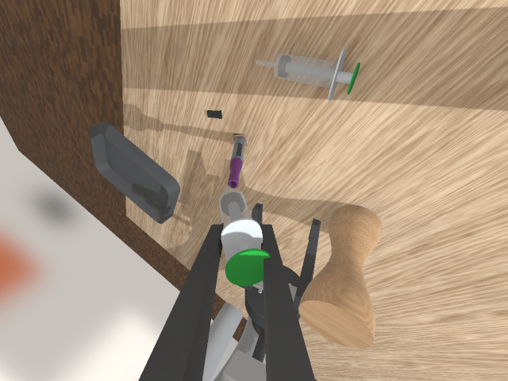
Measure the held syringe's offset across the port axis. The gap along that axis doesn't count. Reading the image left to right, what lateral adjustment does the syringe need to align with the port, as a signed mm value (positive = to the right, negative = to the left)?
+3.6 mm
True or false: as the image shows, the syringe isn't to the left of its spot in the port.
False
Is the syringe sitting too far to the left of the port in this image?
Yes
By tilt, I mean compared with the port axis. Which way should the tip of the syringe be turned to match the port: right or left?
Right
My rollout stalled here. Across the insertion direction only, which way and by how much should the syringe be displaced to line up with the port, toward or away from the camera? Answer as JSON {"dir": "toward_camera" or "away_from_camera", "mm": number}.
{"dir": "toward_camera", "mm": 3.6}
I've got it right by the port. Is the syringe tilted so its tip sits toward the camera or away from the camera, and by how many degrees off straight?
Tip away from the camera, 8°
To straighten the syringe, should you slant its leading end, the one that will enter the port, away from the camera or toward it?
toward
